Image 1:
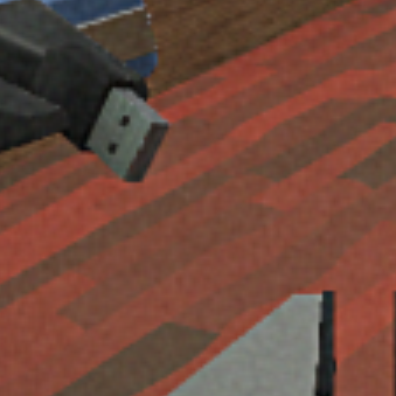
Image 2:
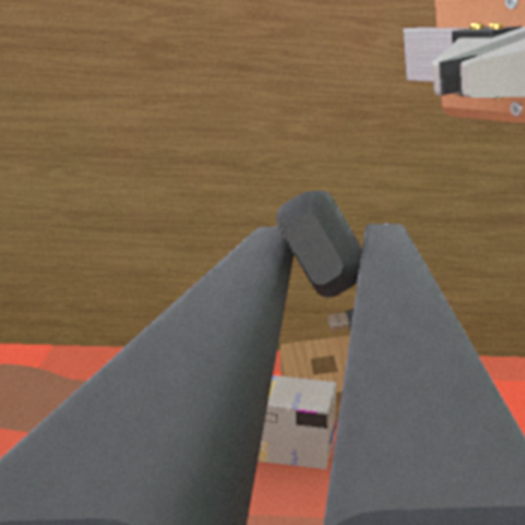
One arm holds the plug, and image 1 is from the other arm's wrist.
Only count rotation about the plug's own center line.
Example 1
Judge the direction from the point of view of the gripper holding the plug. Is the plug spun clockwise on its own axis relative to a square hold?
No
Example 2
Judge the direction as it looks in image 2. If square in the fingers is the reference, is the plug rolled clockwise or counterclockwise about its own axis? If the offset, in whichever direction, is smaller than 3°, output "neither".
Counterclockwise
